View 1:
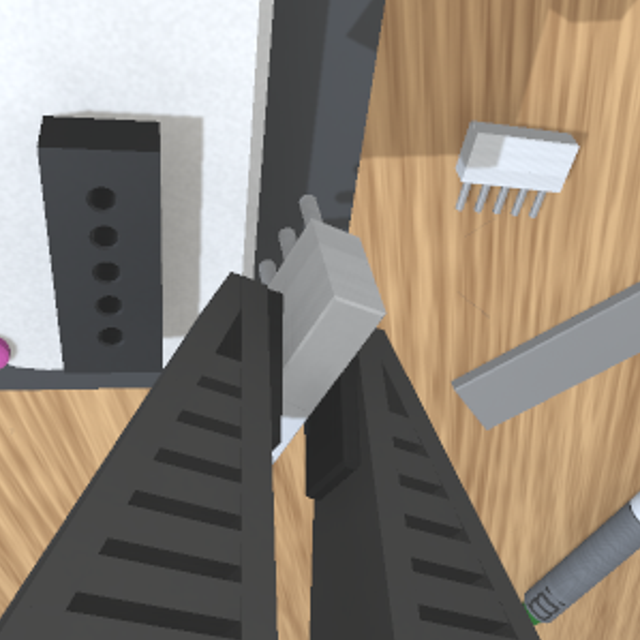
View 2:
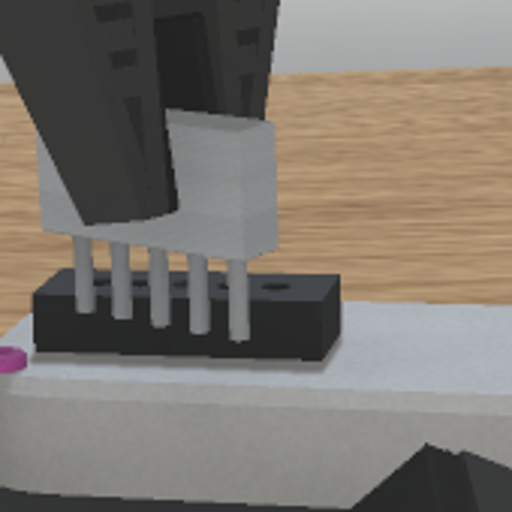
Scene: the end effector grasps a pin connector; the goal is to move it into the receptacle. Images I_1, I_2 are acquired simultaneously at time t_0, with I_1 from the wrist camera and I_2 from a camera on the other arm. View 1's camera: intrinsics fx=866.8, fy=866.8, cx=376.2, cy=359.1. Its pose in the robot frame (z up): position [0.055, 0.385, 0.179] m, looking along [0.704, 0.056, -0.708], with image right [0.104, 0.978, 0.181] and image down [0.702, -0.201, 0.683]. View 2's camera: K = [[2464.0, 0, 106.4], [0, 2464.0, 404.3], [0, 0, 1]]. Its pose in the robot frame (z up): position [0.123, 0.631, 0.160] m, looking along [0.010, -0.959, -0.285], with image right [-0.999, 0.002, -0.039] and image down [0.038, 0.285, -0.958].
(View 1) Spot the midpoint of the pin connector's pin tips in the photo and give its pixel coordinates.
(267, 266)
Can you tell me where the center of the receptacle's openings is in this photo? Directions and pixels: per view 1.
(107, 273)
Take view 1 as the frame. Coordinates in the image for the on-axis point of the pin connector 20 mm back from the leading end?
(291, 381)
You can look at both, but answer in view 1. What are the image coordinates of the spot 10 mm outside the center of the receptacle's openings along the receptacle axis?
(104, 328)
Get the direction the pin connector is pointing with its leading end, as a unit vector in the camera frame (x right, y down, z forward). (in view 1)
[-0.22, -0.68, 0.70]
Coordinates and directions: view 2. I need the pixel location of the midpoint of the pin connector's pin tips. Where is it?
(161, 323)
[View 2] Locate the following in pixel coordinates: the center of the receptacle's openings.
(186, 284)
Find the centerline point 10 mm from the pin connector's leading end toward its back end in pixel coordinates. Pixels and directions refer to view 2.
(157, 231)
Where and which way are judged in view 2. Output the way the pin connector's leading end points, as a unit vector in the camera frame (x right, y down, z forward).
[0.05, 0.95, 0.32]
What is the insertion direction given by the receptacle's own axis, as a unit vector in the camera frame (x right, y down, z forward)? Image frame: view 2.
[0.04, 0.96, 0.28]
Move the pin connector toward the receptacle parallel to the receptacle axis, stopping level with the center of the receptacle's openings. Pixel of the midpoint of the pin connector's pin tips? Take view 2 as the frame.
(161, 327)
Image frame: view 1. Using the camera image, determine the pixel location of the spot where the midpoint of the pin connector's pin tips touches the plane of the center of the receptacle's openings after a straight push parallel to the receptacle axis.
(266, 264)
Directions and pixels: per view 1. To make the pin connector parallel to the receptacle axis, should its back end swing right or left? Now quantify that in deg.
Left, 2°
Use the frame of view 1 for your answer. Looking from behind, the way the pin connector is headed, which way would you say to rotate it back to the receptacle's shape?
Counterclockwise.
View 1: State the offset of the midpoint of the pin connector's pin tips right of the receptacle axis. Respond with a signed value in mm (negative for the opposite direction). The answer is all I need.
+18.7
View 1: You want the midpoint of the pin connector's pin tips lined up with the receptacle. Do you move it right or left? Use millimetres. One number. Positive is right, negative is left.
-18.7
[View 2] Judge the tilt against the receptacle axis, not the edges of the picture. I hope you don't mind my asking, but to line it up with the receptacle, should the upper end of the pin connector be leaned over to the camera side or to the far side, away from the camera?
Far side
